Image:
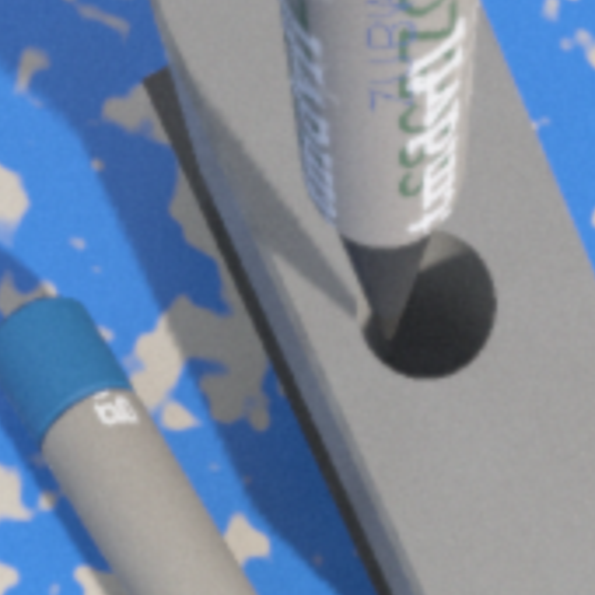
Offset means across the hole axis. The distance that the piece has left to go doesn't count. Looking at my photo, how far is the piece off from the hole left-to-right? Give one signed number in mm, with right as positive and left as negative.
-4 mm
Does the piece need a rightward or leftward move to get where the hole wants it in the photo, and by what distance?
Rightward, 4 mm
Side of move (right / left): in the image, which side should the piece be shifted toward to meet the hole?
Right
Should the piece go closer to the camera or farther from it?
Farther
